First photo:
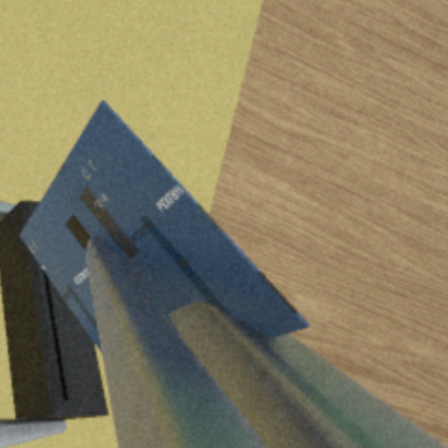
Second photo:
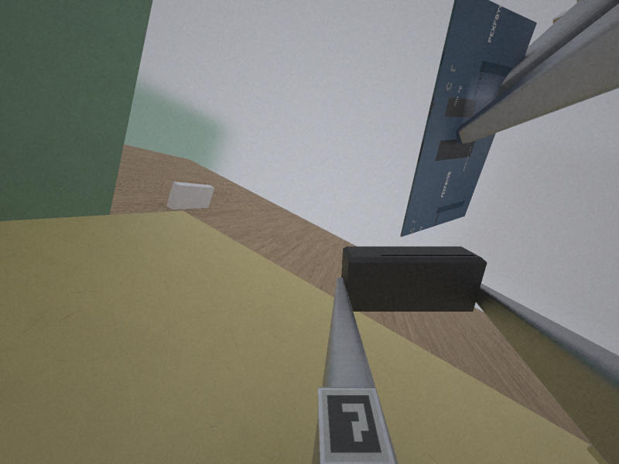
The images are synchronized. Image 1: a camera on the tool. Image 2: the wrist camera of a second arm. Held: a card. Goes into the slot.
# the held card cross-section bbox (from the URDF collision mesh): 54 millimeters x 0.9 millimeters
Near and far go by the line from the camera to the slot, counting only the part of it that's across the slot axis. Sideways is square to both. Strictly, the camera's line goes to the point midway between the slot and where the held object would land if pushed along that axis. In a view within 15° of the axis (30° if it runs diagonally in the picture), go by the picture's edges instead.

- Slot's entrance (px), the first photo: (52, 316)
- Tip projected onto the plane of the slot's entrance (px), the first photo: (43, 314)
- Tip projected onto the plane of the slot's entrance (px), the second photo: (429, 257)

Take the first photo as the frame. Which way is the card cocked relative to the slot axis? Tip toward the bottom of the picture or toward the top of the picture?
Down

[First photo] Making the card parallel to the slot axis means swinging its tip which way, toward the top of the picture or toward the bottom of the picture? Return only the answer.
Up

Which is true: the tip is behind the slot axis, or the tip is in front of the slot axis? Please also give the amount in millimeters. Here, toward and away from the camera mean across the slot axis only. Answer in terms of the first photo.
In front, 2.7 mm

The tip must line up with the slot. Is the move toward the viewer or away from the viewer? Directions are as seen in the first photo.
Away
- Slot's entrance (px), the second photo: (427, 255)

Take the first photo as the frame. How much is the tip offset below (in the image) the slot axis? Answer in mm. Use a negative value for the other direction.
-1.8

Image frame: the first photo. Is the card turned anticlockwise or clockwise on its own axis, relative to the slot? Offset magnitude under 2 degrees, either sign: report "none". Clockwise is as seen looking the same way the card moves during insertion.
Anticlockwise

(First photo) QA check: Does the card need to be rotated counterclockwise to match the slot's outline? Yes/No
No
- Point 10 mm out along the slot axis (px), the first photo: (64, 310)
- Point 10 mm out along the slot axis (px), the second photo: (430, 239)
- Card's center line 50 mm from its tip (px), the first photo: (123, 256)
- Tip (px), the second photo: (435, 225)
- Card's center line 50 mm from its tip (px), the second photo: (467, 122)

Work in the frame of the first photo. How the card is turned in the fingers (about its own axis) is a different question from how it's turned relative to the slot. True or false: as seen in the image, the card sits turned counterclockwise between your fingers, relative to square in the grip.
True

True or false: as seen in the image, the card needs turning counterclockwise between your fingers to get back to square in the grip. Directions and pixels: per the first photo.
False

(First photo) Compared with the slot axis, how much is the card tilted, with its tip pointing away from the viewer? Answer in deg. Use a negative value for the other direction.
9

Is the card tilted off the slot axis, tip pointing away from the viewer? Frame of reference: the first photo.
Yes
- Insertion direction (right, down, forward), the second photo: [0.00, 0.95, 0.31]
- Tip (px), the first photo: (67, 302)

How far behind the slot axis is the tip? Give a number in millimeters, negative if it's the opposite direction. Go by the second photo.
-3.0

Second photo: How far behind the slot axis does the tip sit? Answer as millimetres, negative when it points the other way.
-3.0

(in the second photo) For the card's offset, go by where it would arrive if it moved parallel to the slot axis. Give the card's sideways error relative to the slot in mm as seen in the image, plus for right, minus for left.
+1.2 mm

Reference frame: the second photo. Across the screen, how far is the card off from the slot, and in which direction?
1.2 mm to the right

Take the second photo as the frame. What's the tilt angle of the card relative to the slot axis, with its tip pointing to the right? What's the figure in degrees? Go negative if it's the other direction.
-5

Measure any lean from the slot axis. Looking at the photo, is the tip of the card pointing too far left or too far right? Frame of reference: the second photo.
It's pointing too far left.
